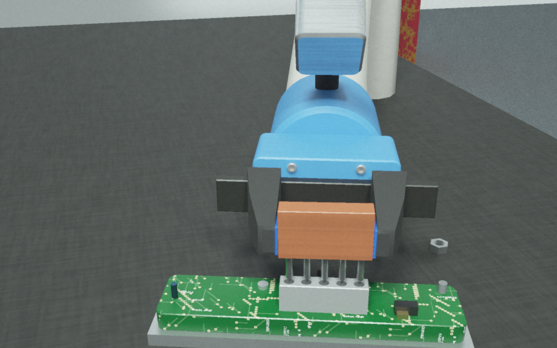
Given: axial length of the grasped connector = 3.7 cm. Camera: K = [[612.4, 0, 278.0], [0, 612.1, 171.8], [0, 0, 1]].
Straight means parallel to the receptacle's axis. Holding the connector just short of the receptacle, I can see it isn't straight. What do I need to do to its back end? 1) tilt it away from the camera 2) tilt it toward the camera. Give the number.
1
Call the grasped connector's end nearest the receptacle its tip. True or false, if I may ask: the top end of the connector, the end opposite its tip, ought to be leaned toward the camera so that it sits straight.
False
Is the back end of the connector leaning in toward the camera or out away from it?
toward
